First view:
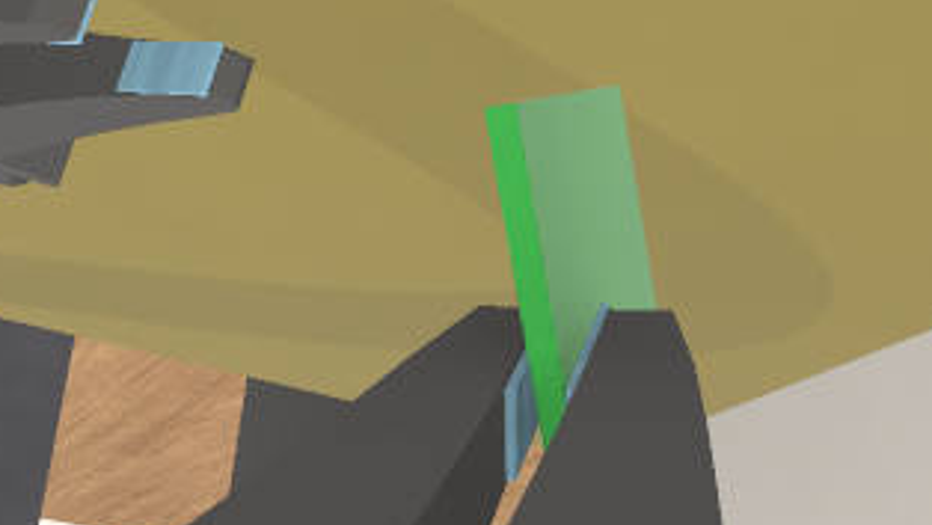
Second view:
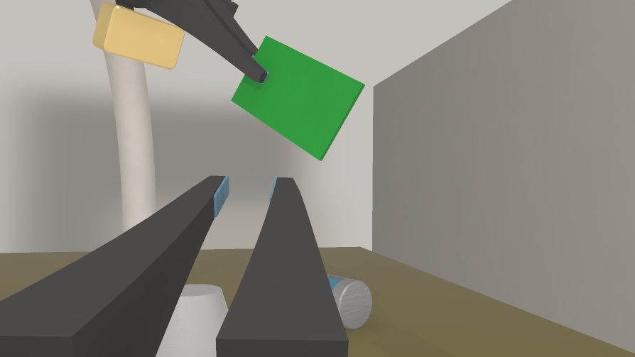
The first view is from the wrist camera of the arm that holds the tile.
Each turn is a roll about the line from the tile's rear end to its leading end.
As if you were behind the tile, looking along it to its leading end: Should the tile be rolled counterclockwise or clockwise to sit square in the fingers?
clockwise
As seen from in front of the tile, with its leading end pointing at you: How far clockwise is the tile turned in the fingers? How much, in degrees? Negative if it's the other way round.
10
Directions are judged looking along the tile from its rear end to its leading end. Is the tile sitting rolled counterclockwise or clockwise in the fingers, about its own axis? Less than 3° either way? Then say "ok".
counterclockwise
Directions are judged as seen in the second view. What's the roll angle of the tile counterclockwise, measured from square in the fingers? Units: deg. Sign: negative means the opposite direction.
-10
